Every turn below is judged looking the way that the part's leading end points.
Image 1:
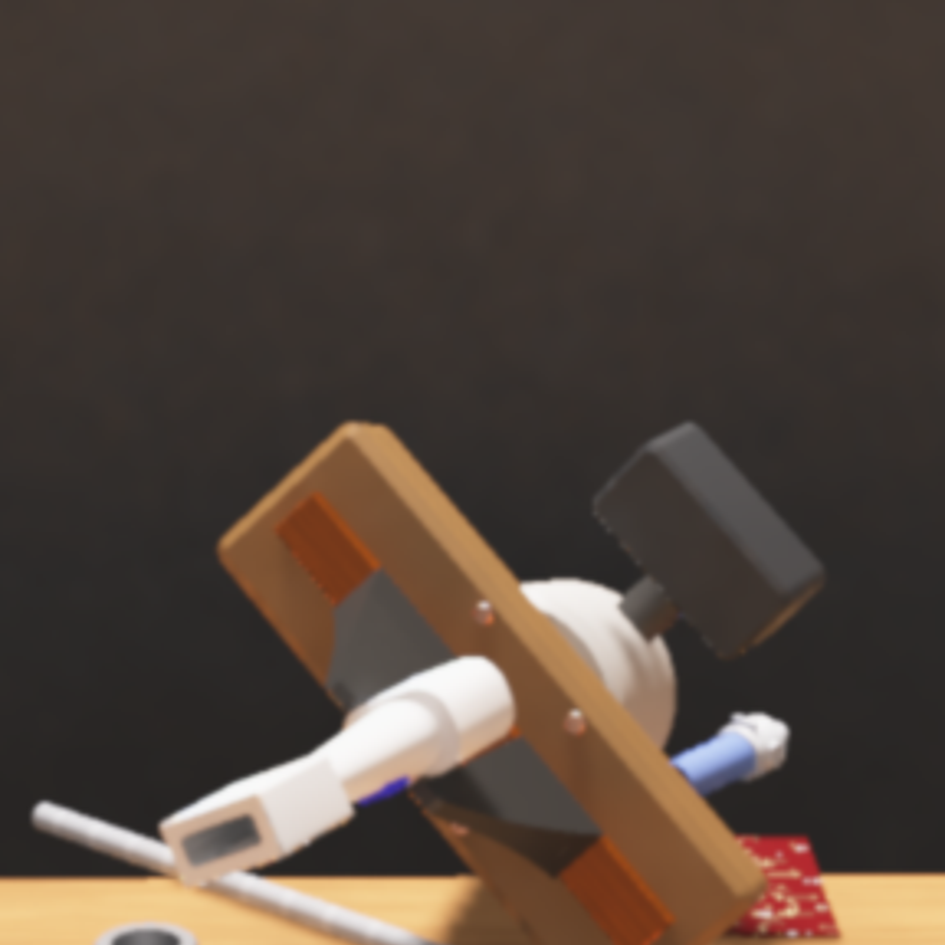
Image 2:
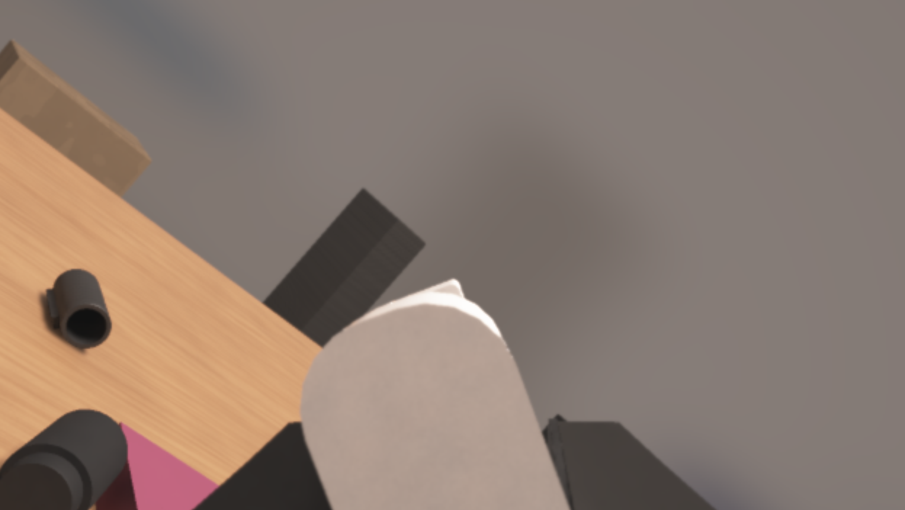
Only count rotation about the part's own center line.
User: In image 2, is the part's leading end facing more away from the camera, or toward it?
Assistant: away

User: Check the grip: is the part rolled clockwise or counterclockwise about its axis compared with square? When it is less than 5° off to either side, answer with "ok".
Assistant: counterclockwise
